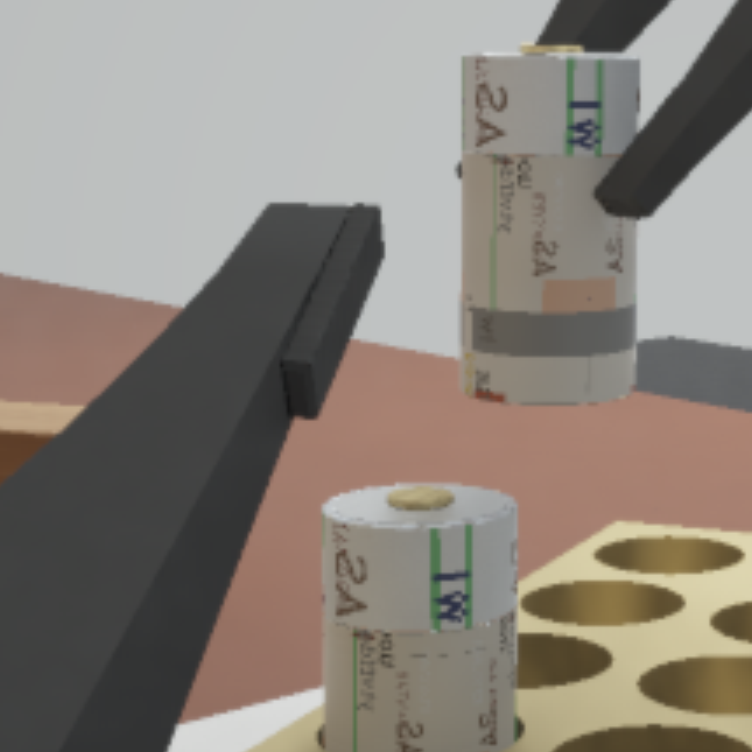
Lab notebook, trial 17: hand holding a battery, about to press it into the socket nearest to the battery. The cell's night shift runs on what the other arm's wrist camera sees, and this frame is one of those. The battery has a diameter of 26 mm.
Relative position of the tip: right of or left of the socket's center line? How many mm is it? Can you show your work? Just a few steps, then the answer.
Tip at [548, 391], socket at [521, 659]
Gap along the axis ≈ 42.1 mm
Pushed straight in, it lands at [547, 664]
Its miss has a component of 25.9 px right
Scale that way ≈ 6.59 px/mm
Offset = 25.9 / 6.59 = 3.9 mm
Answer: right, 3.9 mm

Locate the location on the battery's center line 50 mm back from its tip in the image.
[550, 54]

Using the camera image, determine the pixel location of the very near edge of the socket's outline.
[520, 689]

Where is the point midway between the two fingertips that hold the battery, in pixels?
[543, 197]

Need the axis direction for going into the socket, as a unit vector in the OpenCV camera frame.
[-0.01, 0.99, 0.12]
